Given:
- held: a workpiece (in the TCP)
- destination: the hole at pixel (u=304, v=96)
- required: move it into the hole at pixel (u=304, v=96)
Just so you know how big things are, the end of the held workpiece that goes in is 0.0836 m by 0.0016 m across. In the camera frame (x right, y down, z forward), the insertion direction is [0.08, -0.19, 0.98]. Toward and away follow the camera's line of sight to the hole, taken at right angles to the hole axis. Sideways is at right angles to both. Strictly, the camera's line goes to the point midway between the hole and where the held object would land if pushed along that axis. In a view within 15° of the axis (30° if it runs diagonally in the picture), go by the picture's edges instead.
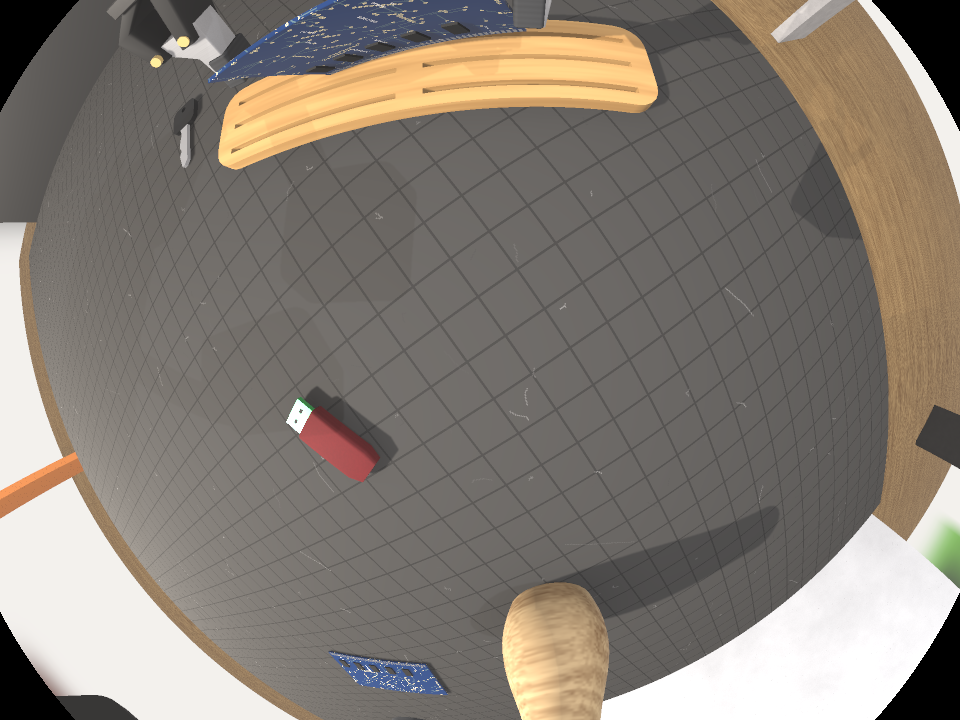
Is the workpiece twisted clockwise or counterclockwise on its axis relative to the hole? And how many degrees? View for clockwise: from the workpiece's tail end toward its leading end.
clockwise, 5°
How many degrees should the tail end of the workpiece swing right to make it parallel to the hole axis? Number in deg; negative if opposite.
27
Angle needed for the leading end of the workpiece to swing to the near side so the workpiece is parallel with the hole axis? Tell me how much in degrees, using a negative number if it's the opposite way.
19
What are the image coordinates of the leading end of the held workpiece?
(415, 46)
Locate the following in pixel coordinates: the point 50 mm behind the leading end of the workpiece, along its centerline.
(329, 24)
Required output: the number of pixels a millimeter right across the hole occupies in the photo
2.3
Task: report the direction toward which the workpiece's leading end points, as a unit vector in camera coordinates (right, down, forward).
[0.31, -0.63, 0.72]
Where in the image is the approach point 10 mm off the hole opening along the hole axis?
(293, 86)
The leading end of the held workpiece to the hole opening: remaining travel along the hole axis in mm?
10.0 mm
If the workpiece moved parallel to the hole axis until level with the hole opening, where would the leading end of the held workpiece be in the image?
(421, 60)
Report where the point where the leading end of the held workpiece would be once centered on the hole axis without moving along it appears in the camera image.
(293, 86)
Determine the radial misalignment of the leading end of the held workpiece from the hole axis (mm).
52.8 mm
